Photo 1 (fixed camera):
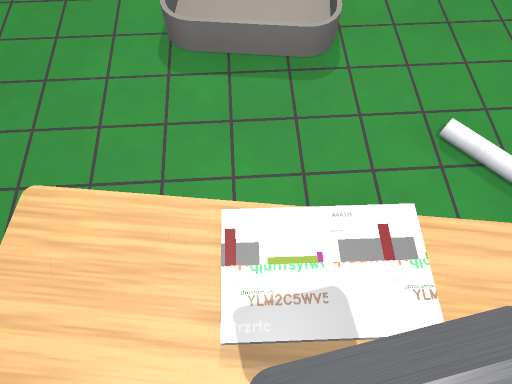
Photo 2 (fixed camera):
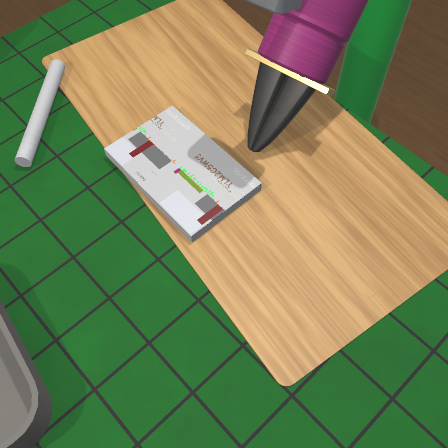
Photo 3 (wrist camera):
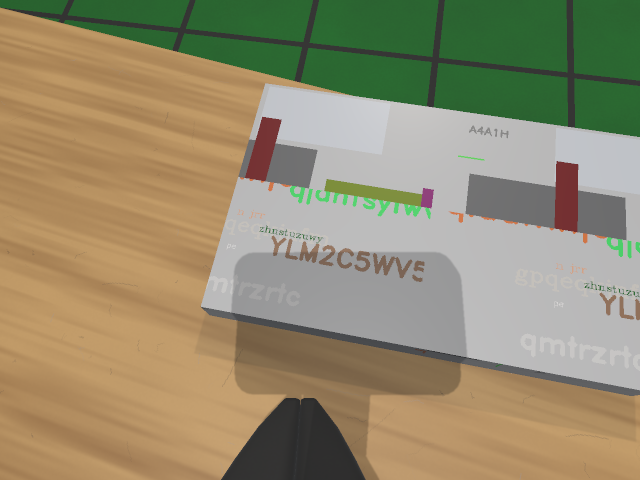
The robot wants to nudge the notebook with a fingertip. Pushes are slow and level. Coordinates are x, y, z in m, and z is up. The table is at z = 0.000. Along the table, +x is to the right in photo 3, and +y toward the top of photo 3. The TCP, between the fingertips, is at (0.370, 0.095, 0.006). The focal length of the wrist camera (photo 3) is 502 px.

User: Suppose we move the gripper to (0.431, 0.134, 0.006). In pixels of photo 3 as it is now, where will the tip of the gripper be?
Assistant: (490, 285)

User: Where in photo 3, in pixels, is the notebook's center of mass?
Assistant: (430, 224)

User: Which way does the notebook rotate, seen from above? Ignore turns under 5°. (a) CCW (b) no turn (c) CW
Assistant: a
